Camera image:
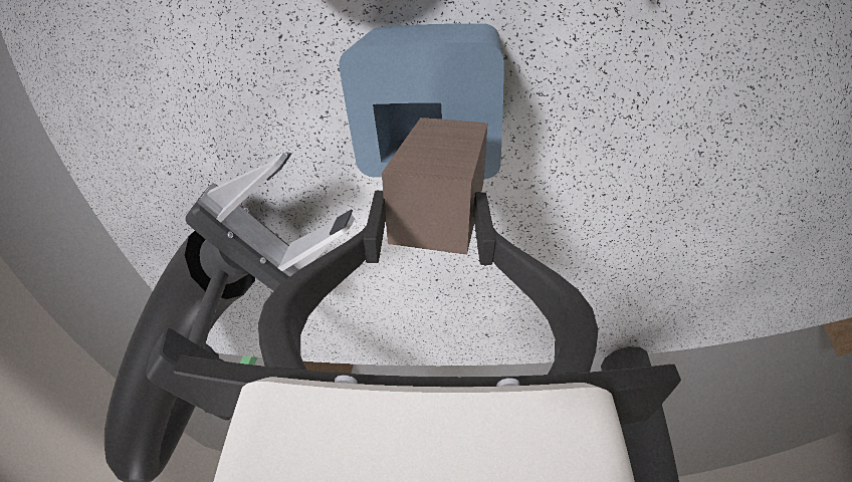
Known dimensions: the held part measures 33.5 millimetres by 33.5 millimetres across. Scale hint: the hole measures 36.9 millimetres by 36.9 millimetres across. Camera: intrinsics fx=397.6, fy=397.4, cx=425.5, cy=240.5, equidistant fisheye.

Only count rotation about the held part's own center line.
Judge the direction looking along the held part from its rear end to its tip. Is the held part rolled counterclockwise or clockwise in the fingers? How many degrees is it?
1° counterclockwise

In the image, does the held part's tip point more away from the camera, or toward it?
Away

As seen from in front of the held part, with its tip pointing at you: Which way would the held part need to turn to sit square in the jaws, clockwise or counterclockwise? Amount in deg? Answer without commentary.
1° counterclockwise
